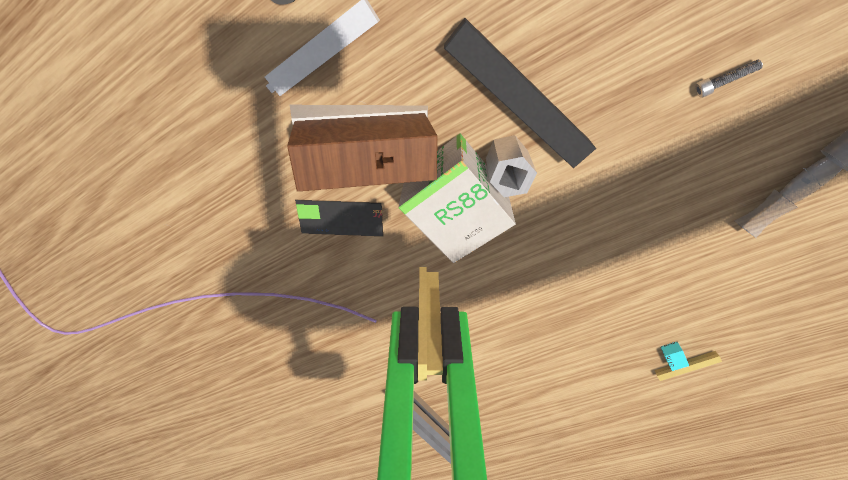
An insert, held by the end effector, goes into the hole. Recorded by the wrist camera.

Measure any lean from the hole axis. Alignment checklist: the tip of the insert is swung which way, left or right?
right
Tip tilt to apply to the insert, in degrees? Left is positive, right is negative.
+9°
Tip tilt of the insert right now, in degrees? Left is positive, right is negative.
-9°
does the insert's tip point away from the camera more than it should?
yes
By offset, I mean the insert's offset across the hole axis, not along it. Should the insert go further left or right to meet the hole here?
left
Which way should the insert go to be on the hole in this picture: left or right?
left
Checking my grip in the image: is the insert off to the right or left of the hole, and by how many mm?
Right, 7 mm
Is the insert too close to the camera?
No.
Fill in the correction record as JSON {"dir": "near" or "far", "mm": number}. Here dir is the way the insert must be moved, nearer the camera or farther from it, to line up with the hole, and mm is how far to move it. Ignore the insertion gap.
{"dir": "near", "mm": 31}
